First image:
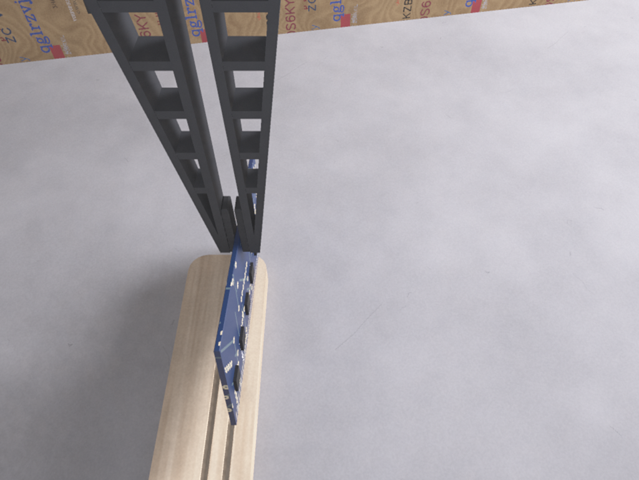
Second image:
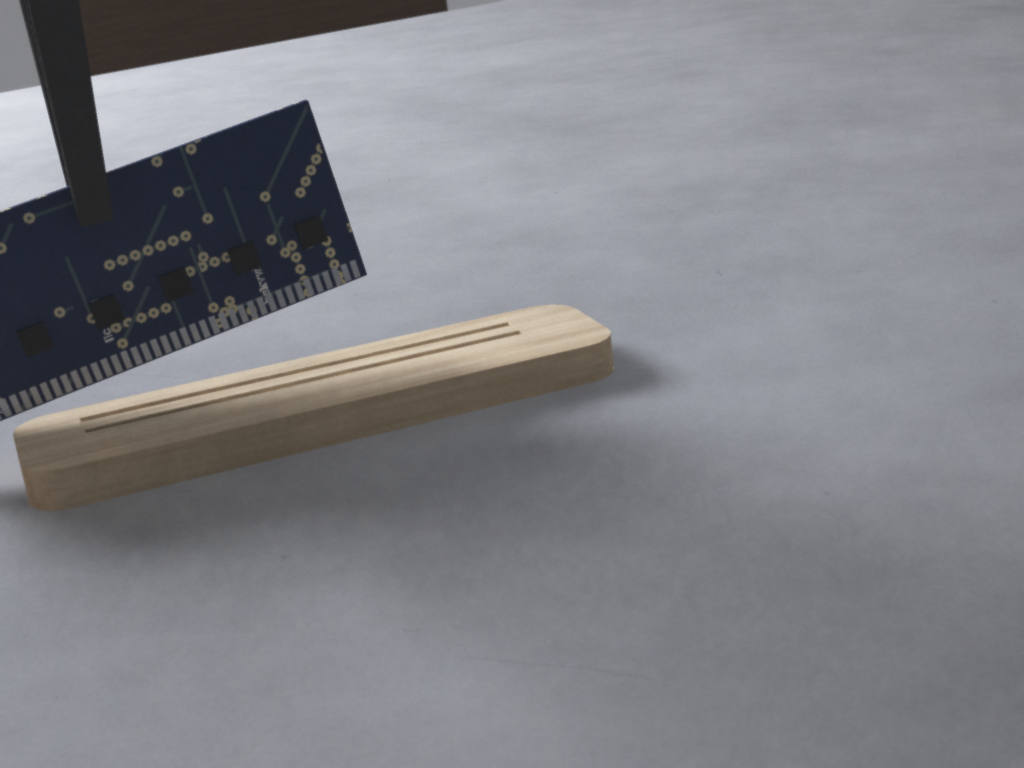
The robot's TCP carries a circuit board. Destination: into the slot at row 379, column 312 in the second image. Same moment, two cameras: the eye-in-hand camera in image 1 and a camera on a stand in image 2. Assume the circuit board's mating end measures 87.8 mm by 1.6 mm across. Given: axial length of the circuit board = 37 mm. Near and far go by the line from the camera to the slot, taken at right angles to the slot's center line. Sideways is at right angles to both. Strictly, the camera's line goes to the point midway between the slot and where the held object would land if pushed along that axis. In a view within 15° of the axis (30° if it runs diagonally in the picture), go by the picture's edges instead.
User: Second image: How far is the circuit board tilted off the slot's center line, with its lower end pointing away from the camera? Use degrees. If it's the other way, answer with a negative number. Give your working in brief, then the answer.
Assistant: If it were straight, the circuit board would be seen about 73° from end-on
It's seen about 72° from end-on
Its top leans 73 - 72 = 1° towards the camera, so its lower end points away from the camera
=> +1
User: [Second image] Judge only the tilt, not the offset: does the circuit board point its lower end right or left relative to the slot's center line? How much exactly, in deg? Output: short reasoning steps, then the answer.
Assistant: Lower end at x=160, y=356
20 mm back along its center line: x=121, y=263
If it were straight, that would be at x=140, y=257
The difference has a component of 18.9 px left
At about 5.41 px/mm, that's 18.9 / 5.41 = 3.5 mm
Its top leans asin(3.5 / 20) = 10° that way, so its lower end points right
=> right, 10 deg
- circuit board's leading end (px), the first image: x=249, y=309
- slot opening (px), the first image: x=214, y=391
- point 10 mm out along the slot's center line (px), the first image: x=209, y=380
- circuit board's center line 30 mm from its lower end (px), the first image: x=240, y=248
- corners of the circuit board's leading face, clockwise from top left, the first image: x=258, y=231, x=261, y=231, x=237, y=418, x=232, y=418
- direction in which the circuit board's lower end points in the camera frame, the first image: [0.00, 0.74, 0.67]
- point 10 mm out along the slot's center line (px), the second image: x=305, y=330
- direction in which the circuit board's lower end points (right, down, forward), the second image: [0.27, 0.88, 0.40]
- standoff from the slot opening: 7.9 mm
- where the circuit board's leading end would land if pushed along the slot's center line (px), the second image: x=167, y=394
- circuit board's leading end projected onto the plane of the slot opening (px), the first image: x=251, y=320
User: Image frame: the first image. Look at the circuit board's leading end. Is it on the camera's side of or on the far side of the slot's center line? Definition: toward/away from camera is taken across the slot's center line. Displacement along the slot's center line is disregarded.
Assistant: far side
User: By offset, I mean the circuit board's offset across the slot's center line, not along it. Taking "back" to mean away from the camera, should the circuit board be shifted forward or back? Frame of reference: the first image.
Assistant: forward
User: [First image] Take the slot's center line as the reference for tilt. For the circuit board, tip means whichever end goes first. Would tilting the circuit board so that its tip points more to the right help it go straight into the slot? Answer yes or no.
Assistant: yes
